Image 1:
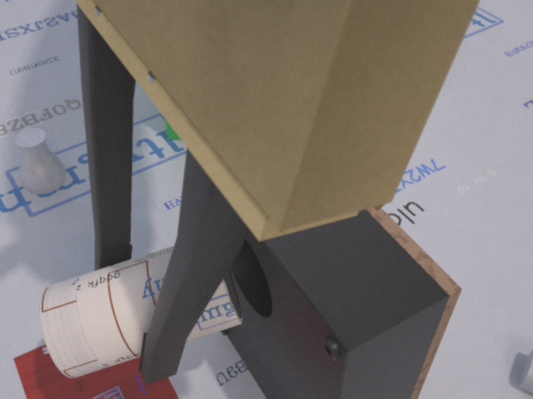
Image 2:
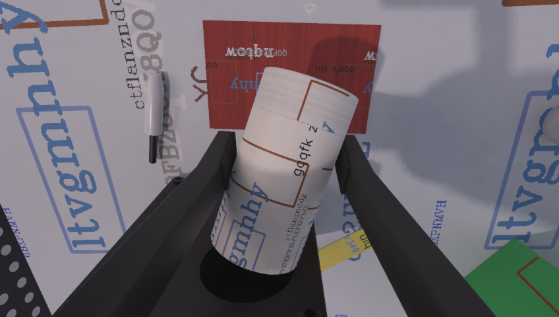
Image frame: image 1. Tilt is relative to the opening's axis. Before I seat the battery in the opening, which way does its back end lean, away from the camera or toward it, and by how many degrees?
Away from the camera, by 21 degrees.
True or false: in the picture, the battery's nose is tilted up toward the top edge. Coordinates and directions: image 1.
False
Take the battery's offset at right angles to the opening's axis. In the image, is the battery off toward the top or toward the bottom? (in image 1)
Top
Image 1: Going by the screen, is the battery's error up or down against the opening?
The error is up on the screen.
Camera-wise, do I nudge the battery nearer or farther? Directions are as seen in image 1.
nearer
